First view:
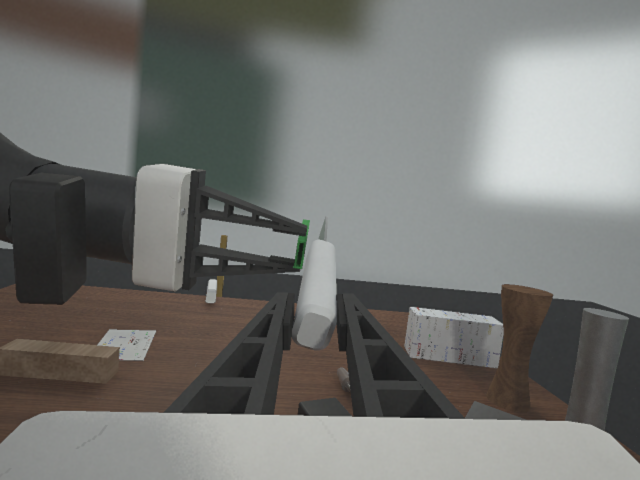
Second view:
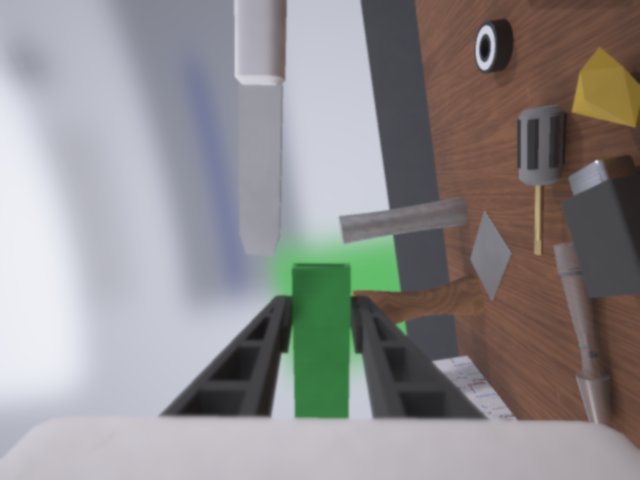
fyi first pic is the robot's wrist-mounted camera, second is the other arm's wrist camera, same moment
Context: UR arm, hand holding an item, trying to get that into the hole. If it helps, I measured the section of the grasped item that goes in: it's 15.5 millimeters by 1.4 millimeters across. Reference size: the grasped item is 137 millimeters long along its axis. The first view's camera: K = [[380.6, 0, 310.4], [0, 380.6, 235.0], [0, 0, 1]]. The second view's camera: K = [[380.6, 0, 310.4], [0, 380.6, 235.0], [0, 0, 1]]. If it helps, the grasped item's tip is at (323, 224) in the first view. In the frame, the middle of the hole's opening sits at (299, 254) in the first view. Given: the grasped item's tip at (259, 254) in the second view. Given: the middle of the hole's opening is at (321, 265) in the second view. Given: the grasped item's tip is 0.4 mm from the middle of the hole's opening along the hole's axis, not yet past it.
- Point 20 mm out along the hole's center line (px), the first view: (298, 263)
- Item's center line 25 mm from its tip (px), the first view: (322, 234)
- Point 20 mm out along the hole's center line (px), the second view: (321, 208)
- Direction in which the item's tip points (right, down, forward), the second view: [-0.04, 0.97, 0.23]
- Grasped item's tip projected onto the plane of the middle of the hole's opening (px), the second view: (259, 255)
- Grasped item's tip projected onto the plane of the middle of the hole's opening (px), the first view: (323, 224)
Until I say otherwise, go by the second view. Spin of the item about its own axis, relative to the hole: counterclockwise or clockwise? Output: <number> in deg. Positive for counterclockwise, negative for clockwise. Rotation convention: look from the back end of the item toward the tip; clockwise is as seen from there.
-8.7
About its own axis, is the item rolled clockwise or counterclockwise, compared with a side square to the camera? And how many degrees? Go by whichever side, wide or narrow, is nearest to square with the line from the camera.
17.6° clockwise
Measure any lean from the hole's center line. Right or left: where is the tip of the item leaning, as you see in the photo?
left
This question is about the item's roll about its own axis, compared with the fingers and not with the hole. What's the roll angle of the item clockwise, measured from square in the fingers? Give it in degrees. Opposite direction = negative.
16.9
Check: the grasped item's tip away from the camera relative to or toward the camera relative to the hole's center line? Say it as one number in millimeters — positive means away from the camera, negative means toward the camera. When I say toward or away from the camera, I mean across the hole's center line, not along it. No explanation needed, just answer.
14.4
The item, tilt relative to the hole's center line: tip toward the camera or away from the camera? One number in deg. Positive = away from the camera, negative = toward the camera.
1.2
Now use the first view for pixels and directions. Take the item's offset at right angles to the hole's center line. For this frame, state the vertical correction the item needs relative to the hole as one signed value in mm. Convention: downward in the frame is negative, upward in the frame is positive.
-21.4 mm
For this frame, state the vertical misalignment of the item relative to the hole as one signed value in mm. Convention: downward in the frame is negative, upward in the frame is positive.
+21.4 mm
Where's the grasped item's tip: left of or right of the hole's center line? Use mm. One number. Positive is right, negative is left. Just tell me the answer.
15.9
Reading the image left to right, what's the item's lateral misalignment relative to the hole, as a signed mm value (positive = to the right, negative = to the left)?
+15.9 mm
